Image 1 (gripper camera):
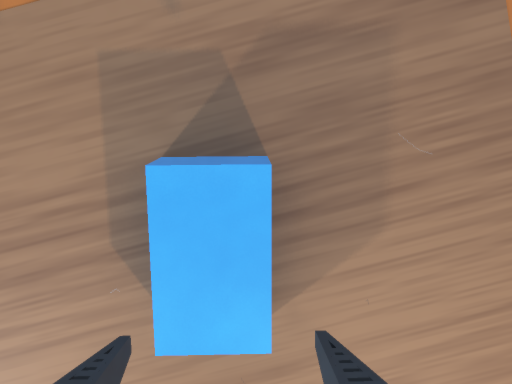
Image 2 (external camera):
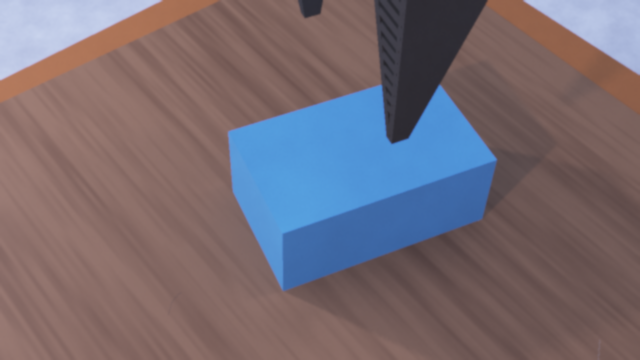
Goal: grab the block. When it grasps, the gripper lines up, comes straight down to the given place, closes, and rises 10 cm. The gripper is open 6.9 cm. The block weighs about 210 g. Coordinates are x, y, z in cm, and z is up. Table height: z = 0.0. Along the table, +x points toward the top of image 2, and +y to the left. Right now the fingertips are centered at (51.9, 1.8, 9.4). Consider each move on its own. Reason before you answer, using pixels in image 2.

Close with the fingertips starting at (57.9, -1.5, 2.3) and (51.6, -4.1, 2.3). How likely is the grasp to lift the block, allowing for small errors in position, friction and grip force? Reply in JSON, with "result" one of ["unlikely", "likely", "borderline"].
Open fingertips: (410, 97) and (481, 203)
Their height above the table: 2.3 cm
Way in: clear.
The fingers overlap it by 1.8 cm from their tips.
Width at the pads: 5.9 cm
Once gripped, the pads press on it head-on.
Weight: about 210 g
Center of mass: (358, 176), 4.2 cm horizontally from the middle of where it's gripped
The pads can hold that.
Answer: {"result": "likely"}

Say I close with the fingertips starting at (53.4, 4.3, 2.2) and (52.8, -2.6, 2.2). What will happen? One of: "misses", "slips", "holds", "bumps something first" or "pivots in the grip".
Open fingertips: (284, 167) and (442, 180)
Their height above the table: 2.2 cm
Way in: a finger hits the block at (456, 149).
Answer: bumps something first

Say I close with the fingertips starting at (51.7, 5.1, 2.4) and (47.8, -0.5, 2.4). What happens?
Open fingertips: (264, 195) and (402, 273)
Their height above the table: 2.4 cm
Way in: a finger hits the block at (251, 171).
Answer: A finger hits the block on the way in.

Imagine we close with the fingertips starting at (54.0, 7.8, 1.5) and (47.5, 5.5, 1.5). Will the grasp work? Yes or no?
Open fingertips: (206, 168) and (251, 290)
Their height above the table: 1.5 cm
Way in: clear.
Between the pads: nothing. They close 0.7 cm to the side of it.
Answer: No

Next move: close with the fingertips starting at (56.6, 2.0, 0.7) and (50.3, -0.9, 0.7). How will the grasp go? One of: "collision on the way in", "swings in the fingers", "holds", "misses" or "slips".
Open fingertips: (336, 139) and (405, 246)
Their height above the table: 0.7 cm
Way in: clear.
The fingers overlap it by 3.3 cm from their tips.
Width at the pads: 5.9 cm
Once gripped, the pads press on it head-on.
Weight: about 210 g
Center of mass: (358, 176), 0.7 cm horizontally from the middle of where it's gripped
The pads can hold that.
Answer: holds
